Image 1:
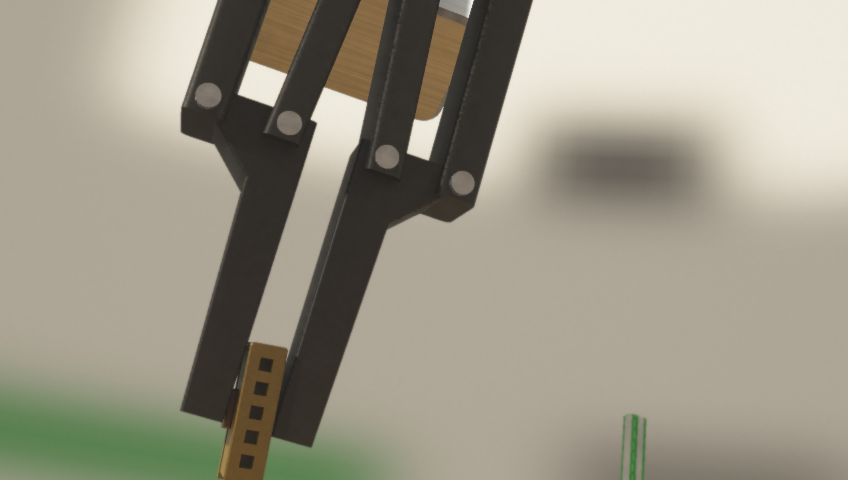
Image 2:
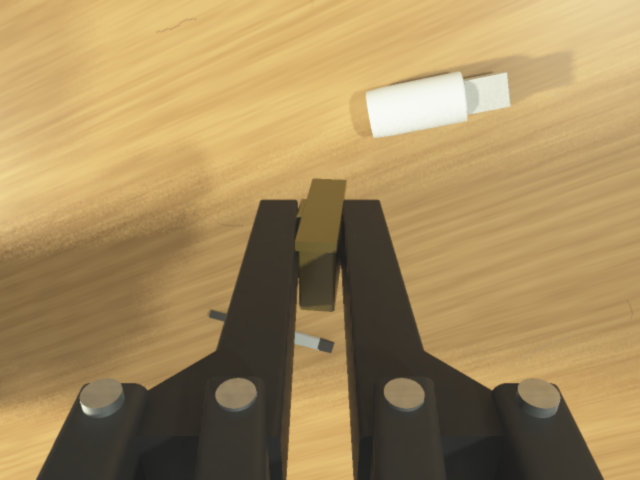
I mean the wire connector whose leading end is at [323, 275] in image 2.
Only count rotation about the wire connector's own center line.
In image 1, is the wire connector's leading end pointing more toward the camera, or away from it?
Toward
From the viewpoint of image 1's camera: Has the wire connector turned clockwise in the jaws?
No
